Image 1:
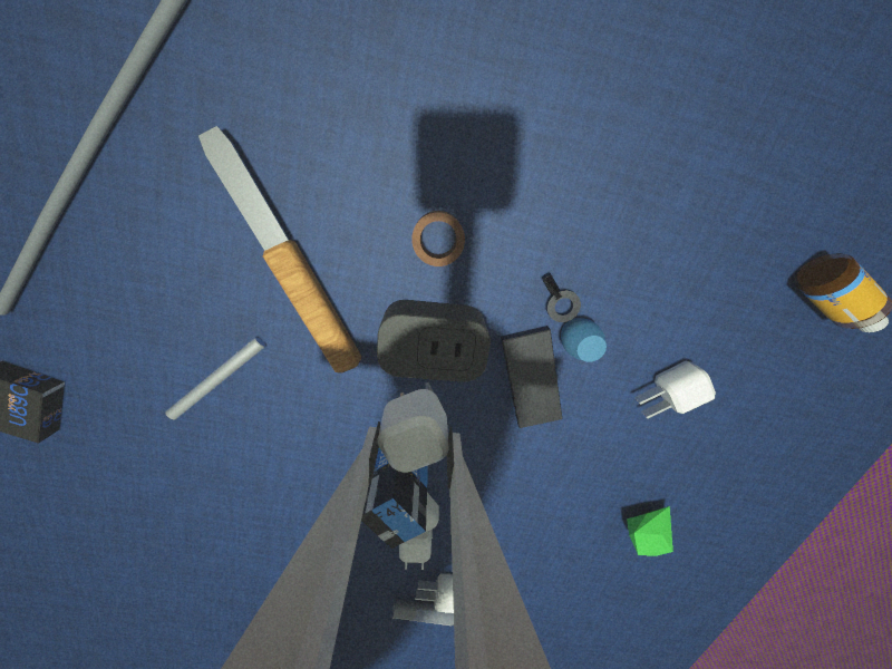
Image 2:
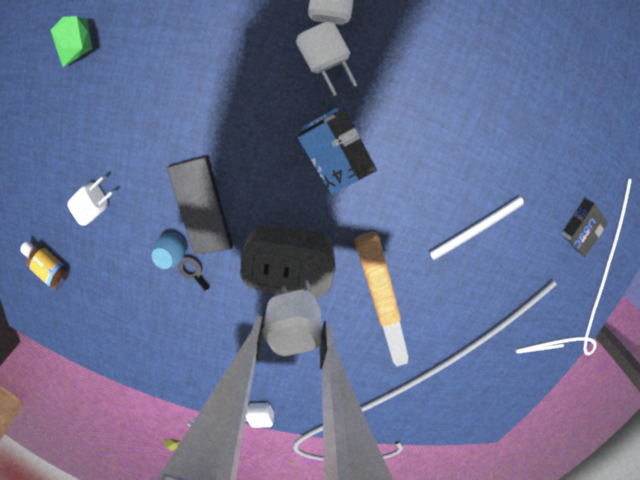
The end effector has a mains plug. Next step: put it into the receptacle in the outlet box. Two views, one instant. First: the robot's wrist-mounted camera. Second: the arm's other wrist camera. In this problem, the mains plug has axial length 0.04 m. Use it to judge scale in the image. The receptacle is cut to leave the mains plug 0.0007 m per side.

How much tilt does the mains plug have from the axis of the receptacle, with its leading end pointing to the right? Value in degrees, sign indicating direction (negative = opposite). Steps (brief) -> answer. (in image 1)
Leading end at (417, 392)
30 mm back along its center line: (414, 431)
If it were straight, that would be at (413, 434)
The difference has a component of 0.8 px to the right
At about 2.59 px/mm, that's 0.8 / 2.59 = 0.3 mm
Its back end leans asin(0.3 / 30) = 1° that way, so its leading end points to the left
Answer: -1

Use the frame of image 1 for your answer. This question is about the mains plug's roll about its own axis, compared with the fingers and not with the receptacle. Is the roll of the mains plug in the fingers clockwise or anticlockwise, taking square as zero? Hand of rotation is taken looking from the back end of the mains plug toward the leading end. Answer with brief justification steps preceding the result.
Across its leading end, its midline runs from (403, 398) to (431, 387)
Square in the fingers, that would run from (402, 391) to (432, 393)
So it's rolled about 29° anticlockwise
Answer: Anticlockwise

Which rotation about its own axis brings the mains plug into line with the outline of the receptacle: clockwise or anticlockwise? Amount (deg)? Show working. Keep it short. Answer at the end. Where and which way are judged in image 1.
Across its leading end, its midline runs from (403, 398) to (431, 387)
Matched to the receptacle, that would run from (402, 391) to (432, 393)
So it's rolled about 29° anticlockwise
Answer: Clockwise, 29°

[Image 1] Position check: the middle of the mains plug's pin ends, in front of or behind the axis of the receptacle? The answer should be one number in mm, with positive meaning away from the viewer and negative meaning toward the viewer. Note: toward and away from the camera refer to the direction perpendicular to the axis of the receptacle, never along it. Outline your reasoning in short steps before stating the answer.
Image 1: leading end at (417, 392), receptacle at (446, 349)
Image 2: leading end at (296, 287), receptacle at (276, 271)
Let g be the gap along the axis, d the offset away from image 1's camera, and s the offset to the right in image 1
s ≈ -14.0 mm
In image 1 it looks 19.1 mm out along the axis: 0.43 g + 0.9 d + 0.08 s = 19.1
In image 2 it looks 6.2 mm out along the axis: 0.52 g - 0.84 d + 0.12 s = 6.2
Solving: g = 29.0 mm, d = 8.6 mm
Answer: 8.6

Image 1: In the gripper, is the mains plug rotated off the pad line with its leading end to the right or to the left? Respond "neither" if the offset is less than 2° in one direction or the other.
neither
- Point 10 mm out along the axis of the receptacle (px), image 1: (446, 358)
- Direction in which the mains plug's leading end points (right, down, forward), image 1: [-0.04, -0.35, 0.93]
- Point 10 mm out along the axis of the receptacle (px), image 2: (274, 279)
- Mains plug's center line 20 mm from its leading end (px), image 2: (294, 311)
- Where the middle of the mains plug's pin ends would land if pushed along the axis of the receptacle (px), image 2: (299, 261)
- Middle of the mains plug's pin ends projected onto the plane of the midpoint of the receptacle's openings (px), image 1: (419, 363)

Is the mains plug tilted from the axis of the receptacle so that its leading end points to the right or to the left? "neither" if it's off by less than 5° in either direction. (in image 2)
neither
